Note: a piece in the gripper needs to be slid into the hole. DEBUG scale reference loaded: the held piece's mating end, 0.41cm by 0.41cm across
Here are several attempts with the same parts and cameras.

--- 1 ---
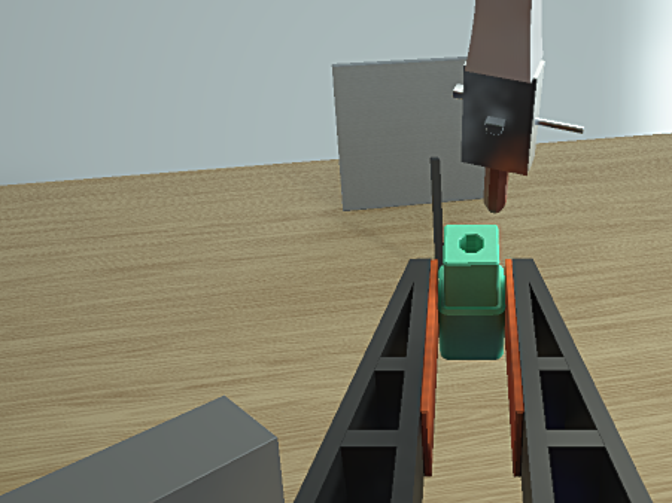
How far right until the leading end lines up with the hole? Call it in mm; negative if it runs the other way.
-4.4
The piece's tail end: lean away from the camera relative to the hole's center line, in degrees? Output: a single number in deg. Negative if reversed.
2
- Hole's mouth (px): (471, 243)
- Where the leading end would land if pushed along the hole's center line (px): (493, 244)
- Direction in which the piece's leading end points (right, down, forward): [-0.02, 0.79, 0.61]
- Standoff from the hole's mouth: 9.7 mm

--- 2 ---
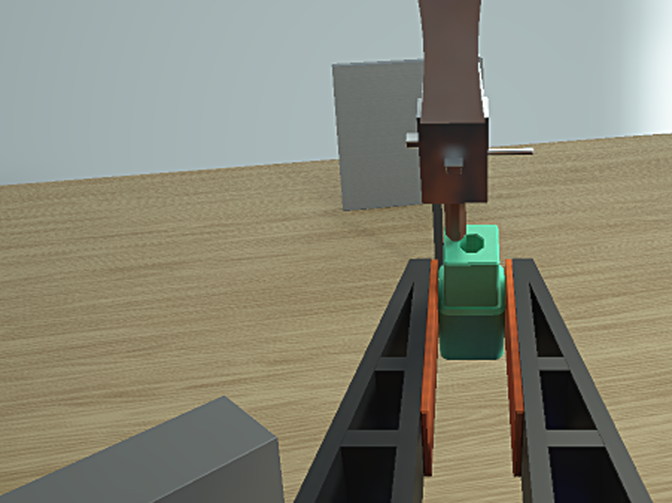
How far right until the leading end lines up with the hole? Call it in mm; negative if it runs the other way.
3.0
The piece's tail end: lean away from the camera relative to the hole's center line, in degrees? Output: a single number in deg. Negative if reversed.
0
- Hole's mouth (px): (471, 243)
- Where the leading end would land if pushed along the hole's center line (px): (455, 239)
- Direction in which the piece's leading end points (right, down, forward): [0.01, 0.78, 0.63]
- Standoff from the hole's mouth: 0.6 mm

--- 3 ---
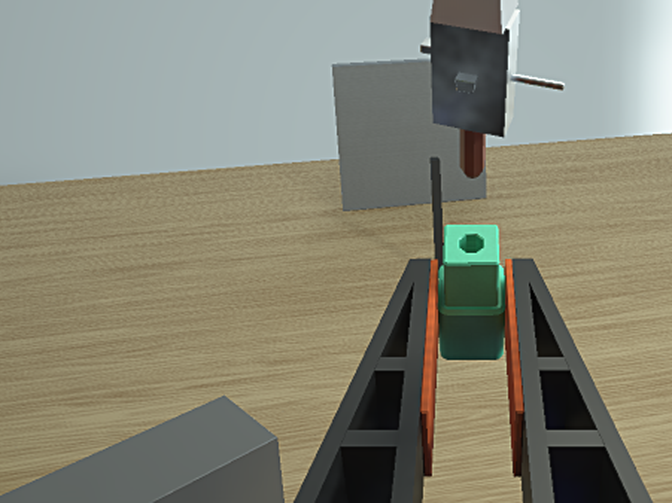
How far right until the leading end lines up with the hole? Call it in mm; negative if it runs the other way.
-0.3
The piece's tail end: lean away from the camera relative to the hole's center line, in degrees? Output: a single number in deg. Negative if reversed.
-1
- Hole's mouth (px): (471, 243)
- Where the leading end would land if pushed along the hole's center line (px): (472, 256)
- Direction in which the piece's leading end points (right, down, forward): [0.00, 0.77, 0.64]
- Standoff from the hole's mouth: 21.3 mm

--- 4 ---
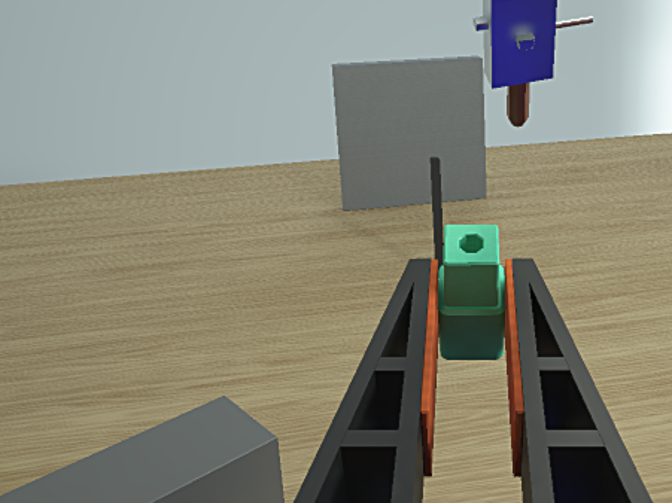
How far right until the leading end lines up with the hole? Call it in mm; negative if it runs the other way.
-8.8
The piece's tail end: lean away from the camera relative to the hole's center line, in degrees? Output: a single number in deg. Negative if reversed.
-2
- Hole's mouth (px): (471, 243)
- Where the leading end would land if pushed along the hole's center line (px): (515, 180)
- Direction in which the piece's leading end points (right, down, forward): [0.04, 0.75, 0.66]
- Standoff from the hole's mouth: 15.6 mm
